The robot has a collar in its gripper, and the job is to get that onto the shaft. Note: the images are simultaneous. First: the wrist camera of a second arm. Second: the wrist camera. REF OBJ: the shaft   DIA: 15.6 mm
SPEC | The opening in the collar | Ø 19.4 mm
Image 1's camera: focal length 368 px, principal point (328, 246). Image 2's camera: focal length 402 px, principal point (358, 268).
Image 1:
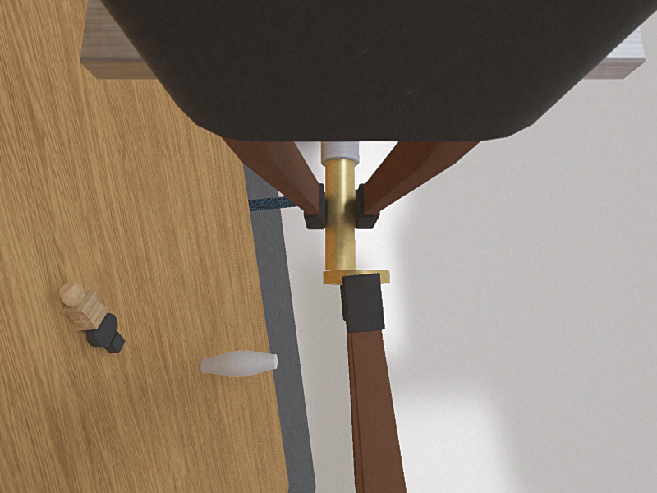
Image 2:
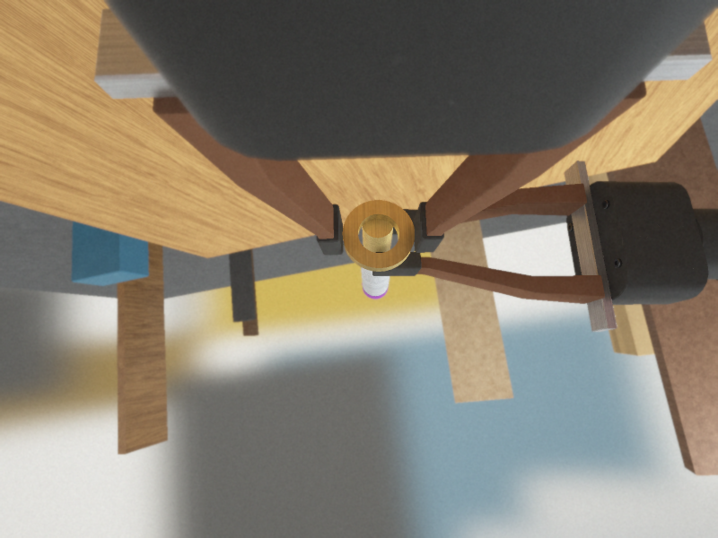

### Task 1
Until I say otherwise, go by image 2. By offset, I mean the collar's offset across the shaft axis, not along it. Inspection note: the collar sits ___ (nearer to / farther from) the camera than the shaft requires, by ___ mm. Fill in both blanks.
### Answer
Nearer to, 8.1 mm

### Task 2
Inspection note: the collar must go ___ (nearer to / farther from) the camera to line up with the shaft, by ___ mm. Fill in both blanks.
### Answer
Farther from, 8.1 mm

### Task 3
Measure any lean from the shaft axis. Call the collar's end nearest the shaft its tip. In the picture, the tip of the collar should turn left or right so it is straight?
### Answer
right
